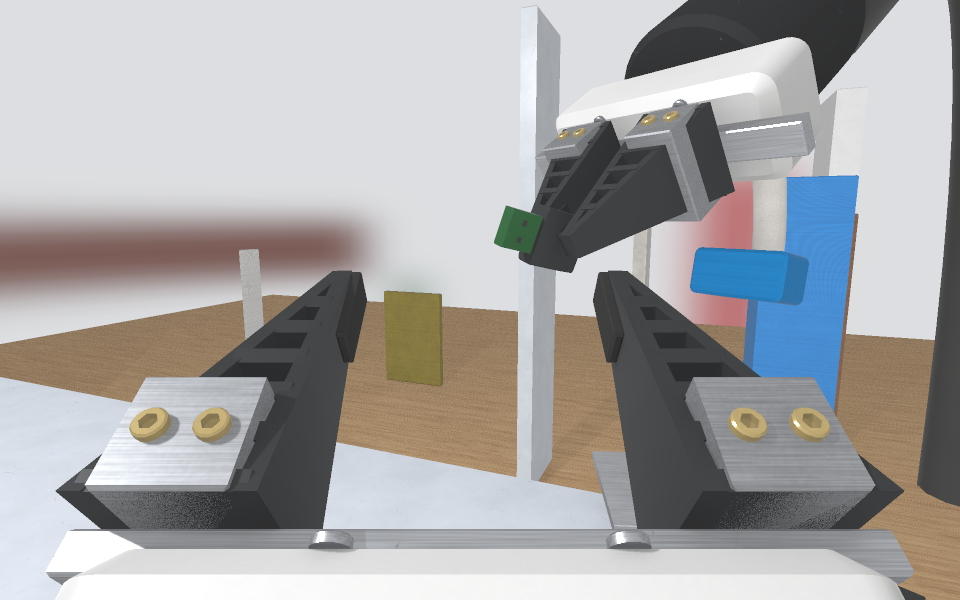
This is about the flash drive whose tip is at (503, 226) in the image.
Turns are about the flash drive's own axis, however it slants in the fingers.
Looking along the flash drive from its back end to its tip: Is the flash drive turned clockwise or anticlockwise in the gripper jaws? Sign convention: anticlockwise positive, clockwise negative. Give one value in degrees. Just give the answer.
14
